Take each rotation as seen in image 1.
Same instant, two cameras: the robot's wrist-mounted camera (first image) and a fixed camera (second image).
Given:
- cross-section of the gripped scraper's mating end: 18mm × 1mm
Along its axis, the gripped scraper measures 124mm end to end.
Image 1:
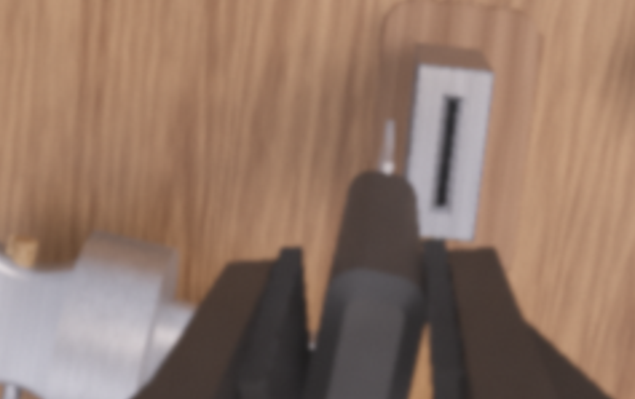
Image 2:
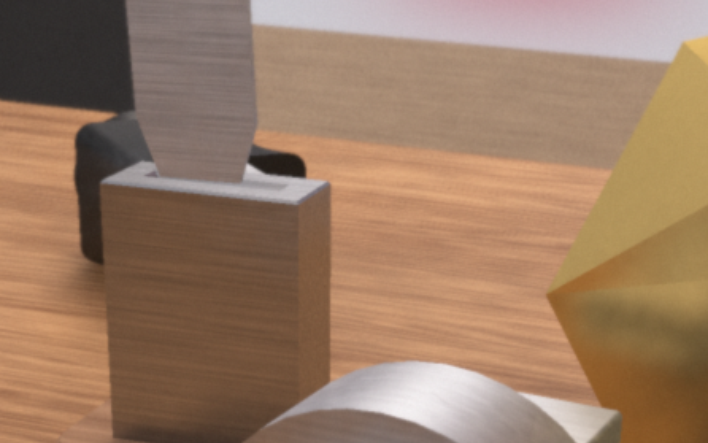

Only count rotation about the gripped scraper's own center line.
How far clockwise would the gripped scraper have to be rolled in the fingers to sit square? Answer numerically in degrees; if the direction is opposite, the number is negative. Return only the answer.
-15.2
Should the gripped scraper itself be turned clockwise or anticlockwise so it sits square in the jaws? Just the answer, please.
anticlockwise
